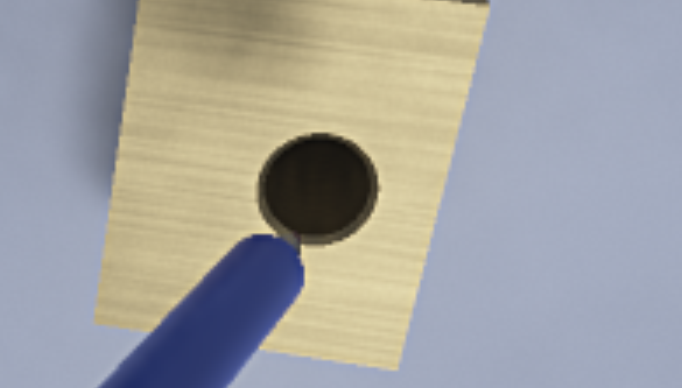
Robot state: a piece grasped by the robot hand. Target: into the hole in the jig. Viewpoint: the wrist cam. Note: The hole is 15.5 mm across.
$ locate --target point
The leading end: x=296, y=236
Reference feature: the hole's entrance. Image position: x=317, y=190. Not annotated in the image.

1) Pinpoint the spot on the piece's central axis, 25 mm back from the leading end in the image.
x=245, y=294
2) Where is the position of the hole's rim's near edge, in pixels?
x=317, y=140
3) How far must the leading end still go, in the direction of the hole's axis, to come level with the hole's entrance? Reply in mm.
33 mm
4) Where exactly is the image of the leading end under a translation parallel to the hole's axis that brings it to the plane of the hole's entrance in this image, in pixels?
x=297, y=150
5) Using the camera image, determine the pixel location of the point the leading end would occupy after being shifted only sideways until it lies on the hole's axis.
x=318, y=281
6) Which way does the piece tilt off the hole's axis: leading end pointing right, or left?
Right
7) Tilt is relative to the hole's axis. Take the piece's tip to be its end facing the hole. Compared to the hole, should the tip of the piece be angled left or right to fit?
Left.
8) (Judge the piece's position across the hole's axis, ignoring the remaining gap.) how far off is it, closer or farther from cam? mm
closer, 6 mm
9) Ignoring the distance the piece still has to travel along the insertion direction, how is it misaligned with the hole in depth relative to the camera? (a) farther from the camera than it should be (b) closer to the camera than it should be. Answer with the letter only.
b
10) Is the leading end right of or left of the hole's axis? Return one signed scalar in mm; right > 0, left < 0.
-3
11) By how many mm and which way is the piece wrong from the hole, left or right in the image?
3 mm left
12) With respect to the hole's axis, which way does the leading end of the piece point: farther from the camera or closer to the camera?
Farther
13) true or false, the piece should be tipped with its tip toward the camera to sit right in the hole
true
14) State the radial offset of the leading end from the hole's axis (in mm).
7
